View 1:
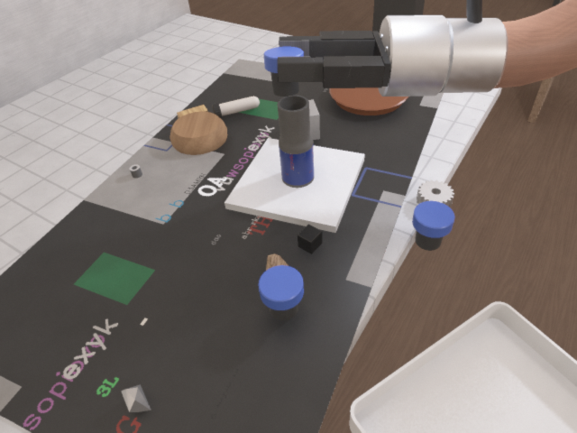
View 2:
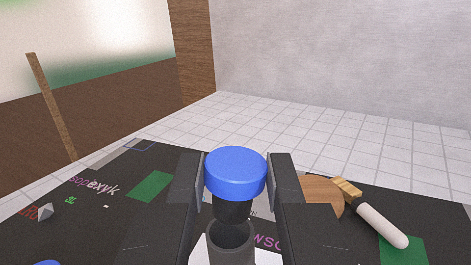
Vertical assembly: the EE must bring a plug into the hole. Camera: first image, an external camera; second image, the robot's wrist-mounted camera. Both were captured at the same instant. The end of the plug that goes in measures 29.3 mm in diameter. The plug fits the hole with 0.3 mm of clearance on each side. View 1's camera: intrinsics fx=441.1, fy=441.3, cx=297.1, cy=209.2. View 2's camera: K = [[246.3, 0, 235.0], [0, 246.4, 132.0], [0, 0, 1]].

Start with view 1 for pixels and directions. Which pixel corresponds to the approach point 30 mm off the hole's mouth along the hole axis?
(291, 77)

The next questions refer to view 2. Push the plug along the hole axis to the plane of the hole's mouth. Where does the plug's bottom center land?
(232, 223)

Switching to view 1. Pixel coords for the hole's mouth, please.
(293, 103)

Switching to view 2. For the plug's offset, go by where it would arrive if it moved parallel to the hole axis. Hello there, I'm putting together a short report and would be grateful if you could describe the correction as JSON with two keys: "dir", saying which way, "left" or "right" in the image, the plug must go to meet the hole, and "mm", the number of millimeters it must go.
{"dir": "left", "mm": 2.1}

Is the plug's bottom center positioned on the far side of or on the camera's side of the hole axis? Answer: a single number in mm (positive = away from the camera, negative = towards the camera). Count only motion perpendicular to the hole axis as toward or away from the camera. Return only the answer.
6.9

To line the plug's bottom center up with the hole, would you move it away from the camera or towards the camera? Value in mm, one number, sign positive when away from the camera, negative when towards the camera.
-6.9

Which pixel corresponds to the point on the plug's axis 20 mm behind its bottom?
(233, 188)

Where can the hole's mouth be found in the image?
(229, 230)

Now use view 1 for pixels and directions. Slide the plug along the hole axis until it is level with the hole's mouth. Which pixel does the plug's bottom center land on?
(286, 102)

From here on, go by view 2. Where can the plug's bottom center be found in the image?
(231, 209)

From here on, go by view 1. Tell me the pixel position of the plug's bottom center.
(285, 91)

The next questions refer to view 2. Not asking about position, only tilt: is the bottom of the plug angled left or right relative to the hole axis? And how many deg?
8° left

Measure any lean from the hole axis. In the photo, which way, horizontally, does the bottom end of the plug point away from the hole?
Left

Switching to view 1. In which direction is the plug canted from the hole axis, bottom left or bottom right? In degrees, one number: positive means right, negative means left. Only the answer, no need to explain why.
0
